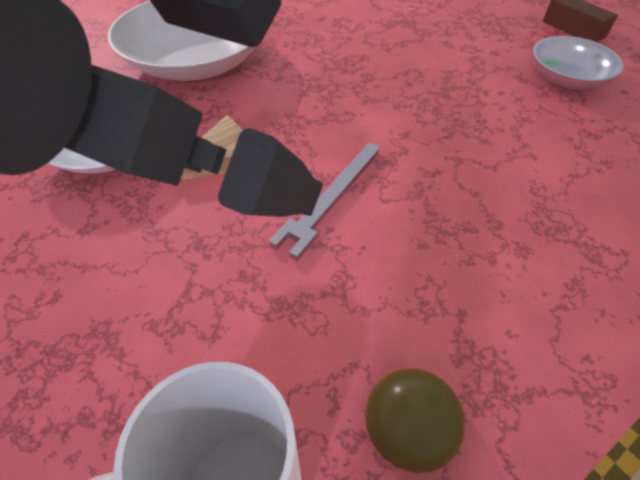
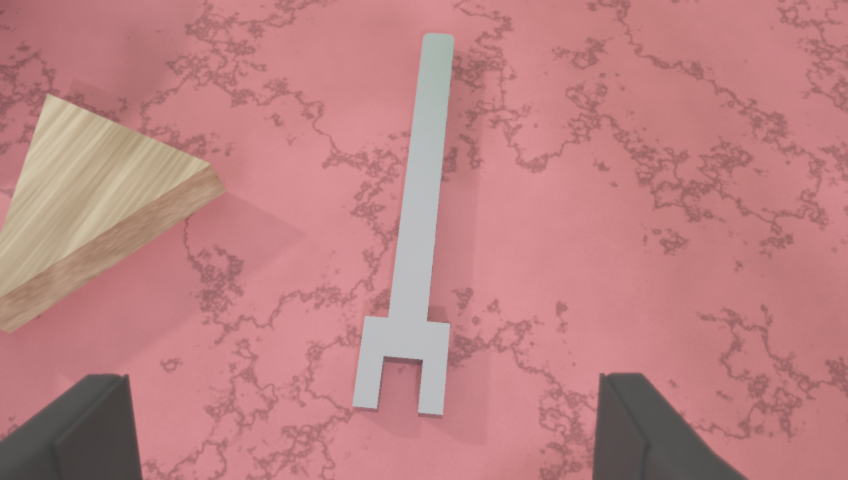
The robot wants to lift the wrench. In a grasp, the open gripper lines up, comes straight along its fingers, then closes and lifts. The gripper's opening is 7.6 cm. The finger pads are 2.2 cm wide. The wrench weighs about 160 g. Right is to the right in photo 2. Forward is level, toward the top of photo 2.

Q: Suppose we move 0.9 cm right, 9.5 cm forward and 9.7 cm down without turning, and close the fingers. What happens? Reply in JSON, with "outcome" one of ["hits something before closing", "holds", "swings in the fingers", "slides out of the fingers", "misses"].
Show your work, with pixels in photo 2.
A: Open fingertips: (320, 206) and (525, 205)
Their height above the table: 1.2 cm
Way in: clear.
The fingers overlap it by 0.3 cm from their tips.
Width at the pads: 1.3 cm
Once gripped, the pads press on it about 5° from head-on.
Weight: about 160 g
Center of mass: (419, 216)
The pads can hold that.
Answer: {"outcome": "holds"}

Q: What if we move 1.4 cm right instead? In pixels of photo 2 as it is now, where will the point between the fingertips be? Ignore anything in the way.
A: (449, 433)

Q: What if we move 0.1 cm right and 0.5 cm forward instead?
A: (374, 402)

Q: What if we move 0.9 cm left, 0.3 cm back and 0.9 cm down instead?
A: (320, 455)

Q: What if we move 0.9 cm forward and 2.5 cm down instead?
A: (378, 405)

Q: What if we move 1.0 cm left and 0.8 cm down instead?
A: (314, 440)

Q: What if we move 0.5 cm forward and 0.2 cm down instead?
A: (368, 405)

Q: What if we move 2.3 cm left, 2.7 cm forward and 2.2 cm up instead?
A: (210, 227)
